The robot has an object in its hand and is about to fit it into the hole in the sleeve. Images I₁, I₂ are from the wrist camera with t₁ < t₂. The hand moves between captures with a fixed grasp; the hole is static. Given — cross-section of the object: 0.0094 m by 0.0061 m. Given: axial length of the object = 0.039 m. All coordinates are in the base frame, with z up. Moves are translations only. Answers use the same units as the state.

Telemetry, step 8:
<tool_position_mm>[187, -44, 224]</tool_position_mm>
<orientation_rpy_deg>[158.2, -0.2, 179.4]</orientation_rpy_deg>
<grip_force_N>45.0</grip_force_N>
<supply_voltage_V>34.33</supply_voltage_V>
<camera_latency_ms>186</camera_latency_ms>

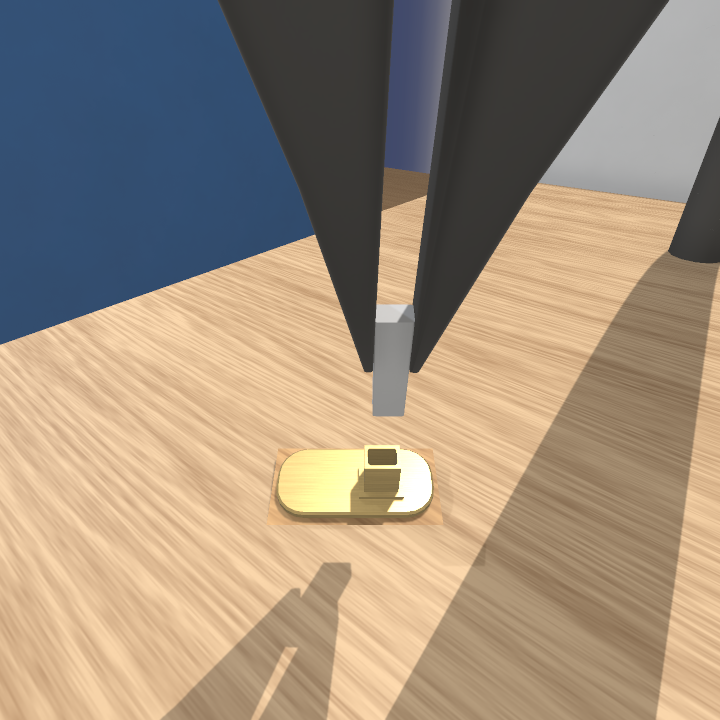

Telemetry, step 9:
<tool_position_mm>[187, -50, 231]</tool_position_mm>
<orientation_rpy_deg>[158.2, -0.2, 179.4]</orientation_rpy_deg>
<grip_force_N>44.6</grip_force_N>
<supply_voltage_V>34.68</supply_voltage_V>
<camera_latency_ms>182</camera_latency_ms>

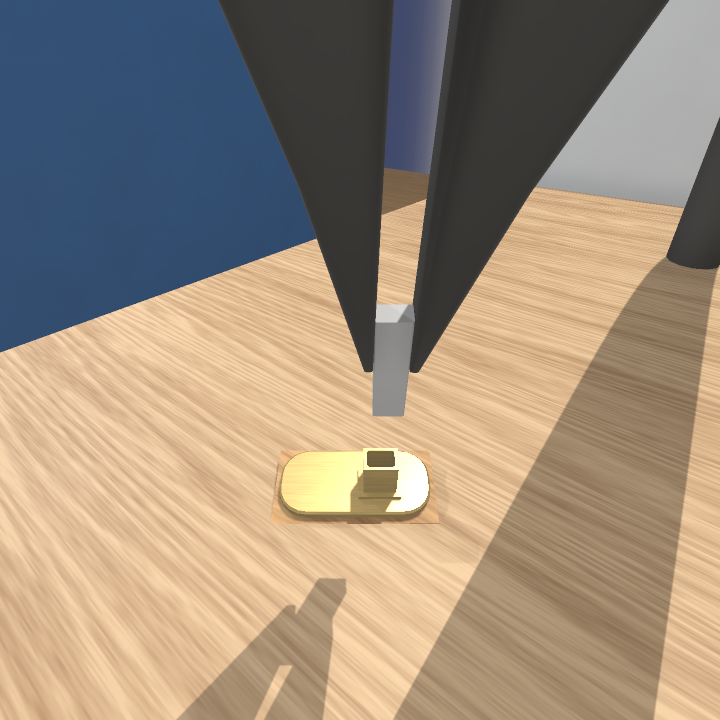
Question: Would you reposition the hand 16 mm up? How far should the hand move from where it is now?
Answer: [0, 0, 16]

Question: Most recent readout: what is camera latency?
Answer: 182 ms
